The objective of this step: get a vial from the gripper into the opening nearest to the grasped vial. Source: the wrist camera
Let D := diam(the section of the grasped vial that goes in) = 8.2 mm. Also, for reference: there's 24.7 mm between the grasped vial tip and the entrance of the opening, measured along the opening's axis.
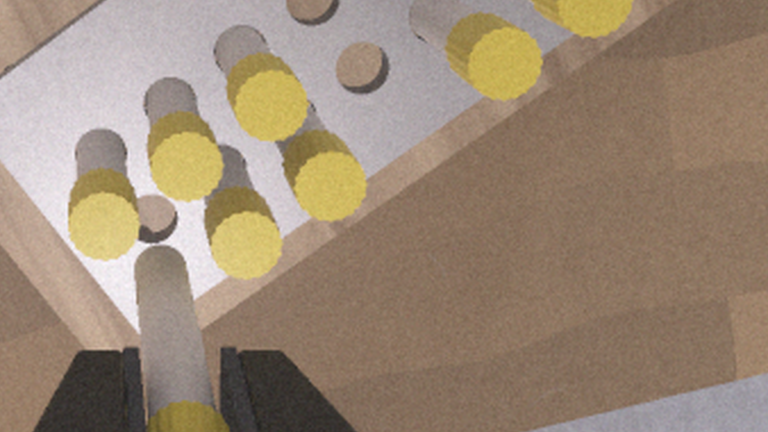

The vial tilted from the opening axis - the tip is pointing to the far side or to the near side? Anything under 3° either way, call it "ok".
ok

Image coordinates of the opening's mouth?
[151, 219]

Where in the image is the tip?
[159, 267]

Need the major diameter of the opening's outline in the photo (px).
52 px

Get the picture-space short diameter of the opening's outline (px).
49 px

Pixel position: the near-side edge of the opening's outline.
[148, 194]

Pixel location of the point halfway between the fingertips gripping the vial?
[178, 391]

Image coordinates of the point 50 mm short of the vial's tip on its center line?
[180, 404]

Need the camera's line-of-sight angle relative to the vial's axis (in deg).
19.6°

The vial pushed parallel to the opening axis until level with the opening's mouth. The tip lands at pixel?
[152, 219]
